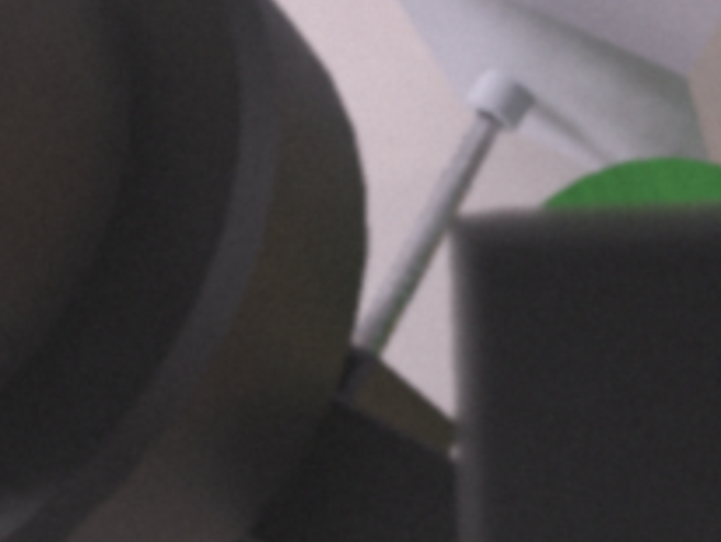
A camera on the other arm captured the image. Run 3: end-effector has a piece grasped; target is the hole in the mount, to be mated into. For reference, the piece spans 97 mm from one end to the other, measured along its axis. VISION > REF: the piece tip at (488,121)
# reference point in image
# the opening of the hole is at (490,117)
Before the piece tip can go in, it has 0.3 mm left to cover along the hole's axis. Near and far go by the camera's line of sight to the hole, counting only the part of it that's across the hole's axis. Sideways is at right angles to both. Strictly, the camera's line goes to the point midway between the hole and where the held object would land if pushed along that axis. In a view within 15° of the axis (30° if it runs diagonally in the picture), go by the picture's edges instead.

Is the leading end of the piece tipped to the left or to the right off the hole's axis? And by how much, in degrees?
left, 4 deg
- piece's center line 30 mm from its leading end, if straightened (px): (380,290)
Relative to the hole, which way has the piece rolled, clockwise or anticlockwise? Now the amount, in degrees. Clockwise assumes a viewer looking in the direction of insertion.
Hard to tell from this view: somewhere between 17 deg clockwise and 34 deg anticlockwise. A closer look or another angle would help.
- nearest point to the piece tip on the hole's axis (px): (489,119)
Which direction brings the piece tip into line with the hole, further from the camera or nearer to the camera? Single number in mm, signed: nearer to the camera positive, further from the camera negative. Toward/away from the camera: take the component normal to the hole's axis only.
1
